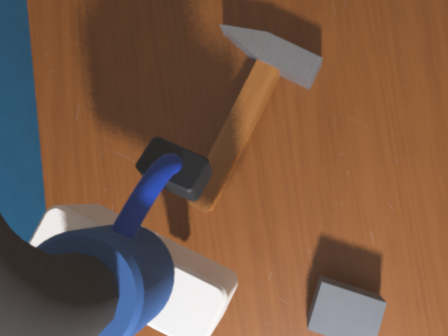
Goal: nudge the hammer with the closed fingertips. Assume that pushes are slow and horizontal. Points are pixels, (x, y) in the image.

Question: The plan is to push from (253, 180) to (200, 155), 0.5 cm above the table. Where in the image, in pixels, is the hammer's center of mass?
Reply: (274, 63)

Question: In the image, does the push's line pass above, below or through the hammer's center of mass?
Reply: Below it

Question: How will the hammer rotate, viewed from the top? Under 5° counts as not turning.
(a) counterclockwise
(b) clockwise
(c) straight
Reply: b
